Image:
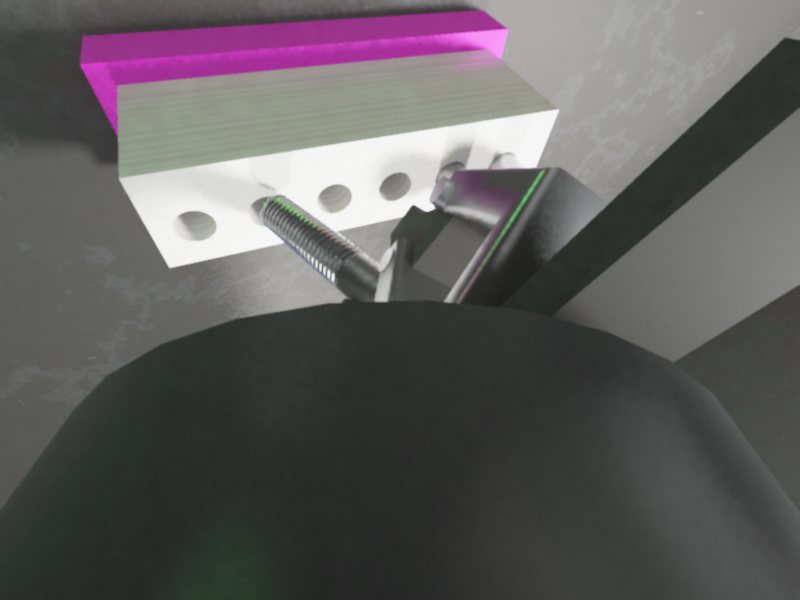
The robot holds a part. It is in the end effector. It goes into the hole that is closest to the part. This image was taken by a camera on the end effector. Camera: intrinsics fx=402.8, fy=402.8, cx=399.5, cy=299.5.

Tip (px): [277, 211]
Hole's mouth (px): [268, 212]
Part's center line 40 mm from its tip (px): [354, 273]
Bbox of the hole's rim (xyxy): [248, 196, 287, 226]
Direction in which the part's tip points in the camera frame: [-0.66, -0.52, 0.55]
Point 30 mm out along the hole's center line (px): [290, 280]
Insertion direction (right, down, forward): [-0.38, -0.76, 0.53]
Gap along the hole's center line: 5.6 mm
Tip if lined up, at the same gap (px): [272, 223]
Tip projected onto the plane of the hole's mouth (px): [273, 200]
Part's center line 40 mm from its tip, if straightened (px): [311, 311]

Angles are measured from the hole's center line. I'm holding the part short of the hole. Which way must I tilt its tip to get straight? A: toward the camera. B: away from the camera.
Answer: A

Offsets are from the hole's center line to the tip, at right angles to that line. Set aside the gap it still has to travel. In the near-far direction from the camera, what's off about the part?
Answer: It's too near the camera.

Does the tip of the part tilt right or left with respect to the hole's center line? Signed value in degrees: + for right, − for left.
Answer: -19.1

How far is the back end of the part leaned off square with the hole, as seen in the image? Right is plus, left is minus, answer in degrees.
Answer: 19.1°
